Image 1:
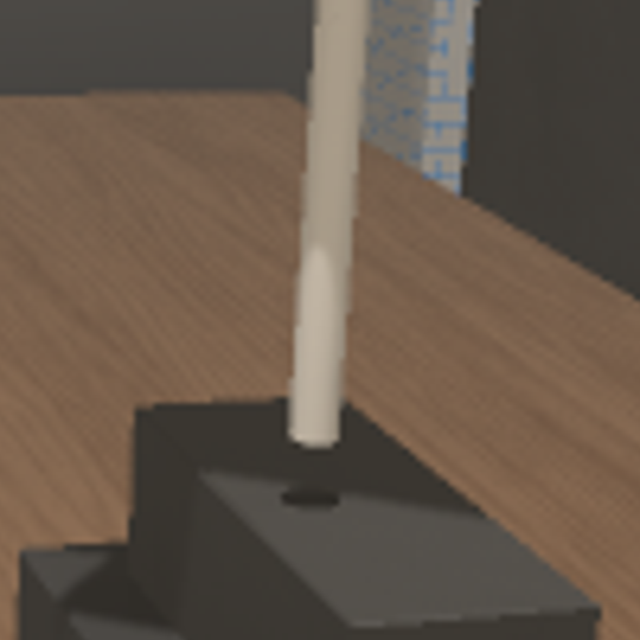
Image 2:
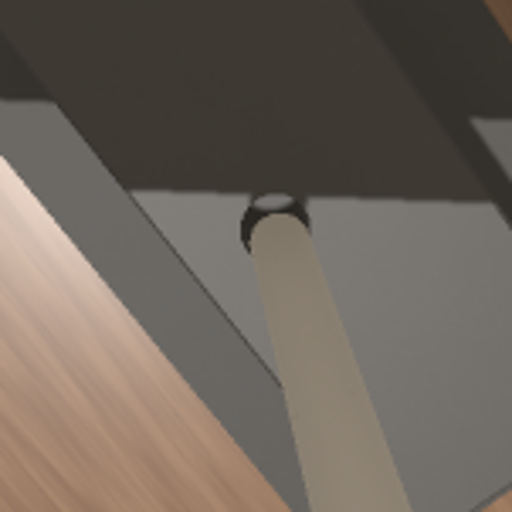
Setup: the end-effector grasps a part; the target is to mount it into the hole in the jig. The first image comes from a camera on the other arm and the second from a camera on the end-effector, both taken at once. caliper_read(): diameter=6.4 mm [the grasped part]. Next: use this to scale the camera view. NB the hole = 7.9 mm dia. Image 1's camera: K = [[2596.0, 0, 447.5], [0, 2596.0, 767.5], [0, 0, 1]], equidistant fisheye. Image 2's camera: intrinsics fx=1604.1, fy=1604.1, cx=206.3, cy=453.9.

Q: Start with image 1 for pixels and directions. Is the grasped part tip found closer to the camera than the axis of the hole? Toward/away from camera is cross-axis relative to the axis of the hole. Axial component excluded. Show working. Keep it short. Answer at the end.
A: Image 1: leading end at [314, 436], hole at [310, 499]
Image 2: leading end at [279, 242], hole at [275, 229]
Let g be the gap along the axis, d the offset away from image 1's camera, and s the offset to the right in image 1
s ≈ 0.0 mm
In image 1 it looks 8.0 mm out along the axis: 0.95 g + 0.32 d = 8.0
In image 2 it looks 1.4 mm out along the axis: 0.26 g - 0.97 d + 0.02 s = 1.4
Solving: g = 8.2 mm, d = 0.7 mm
So: no
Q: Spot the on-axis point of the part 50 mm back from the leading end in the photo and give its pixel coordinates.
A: [339, 52]
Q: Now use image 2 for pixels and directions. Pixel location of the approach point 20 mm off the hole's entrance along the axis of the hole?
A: [290, 279]
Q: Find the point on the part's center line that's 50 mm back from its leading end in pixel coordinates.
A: [329, 408]
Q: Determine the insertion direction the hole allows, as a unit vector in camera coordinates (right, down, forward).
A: [-0.03, -0.38, 0.92]
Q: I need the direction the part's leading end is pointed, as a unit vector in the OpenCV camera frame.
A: [-0.03, -0.38, 0.92]
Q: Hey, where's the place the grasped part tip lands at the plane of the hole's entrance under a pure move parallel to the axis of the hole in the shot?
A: [274, 223]
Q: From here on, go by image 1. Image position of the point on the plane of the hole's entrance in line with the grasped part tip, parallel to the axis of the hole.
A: [310, 497]
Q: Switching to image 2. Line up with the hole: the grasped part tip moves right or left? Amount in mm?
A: right, 0.2 mm
